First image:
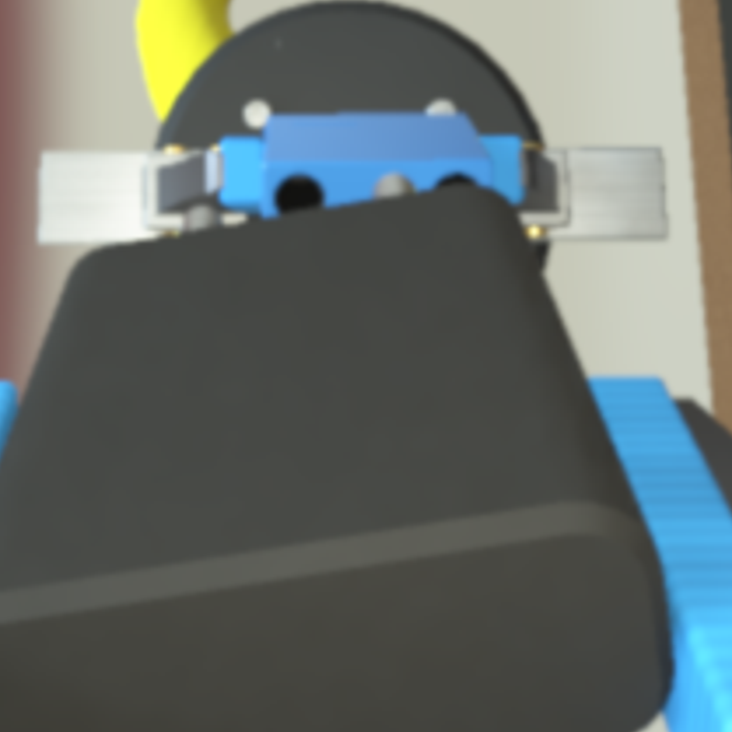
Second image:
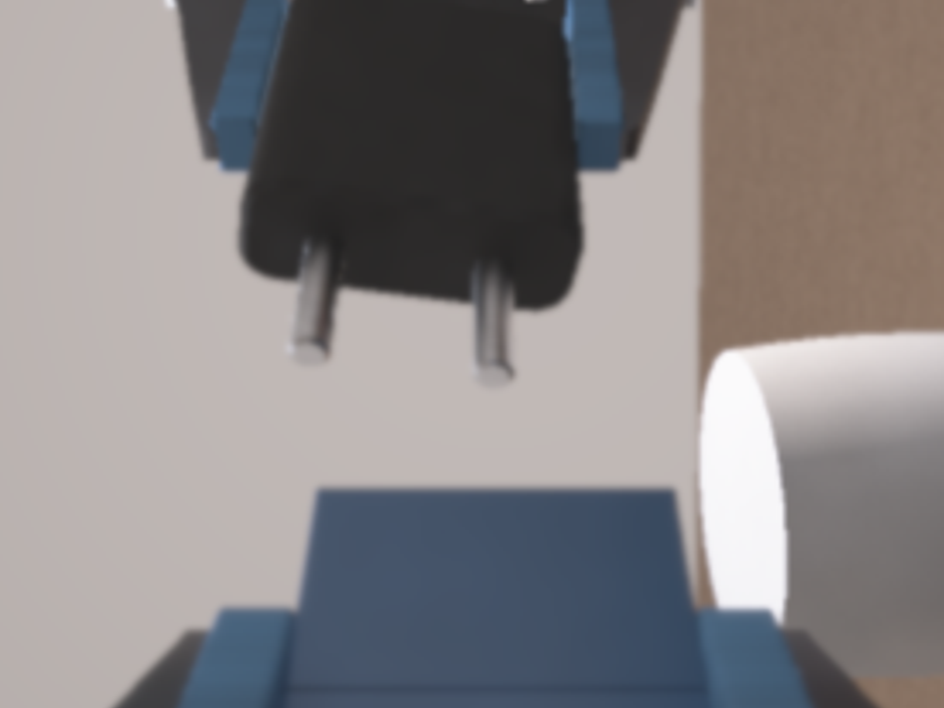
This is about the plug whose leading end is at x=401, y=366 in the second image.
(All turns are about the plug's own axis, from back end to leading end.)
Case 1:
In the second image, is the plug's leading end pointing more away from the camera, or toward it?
Toward
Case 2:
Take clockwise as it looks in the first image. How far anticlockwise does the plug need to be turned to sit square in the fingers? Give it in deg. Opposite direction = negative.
-10
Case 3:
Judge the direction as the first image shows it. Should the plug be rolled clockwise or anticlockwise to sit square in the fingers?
Clockwise
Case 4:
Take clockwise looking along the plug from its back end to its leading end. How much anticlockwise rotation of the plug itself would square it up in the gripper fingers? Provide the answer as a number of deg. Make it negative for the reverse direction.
-10
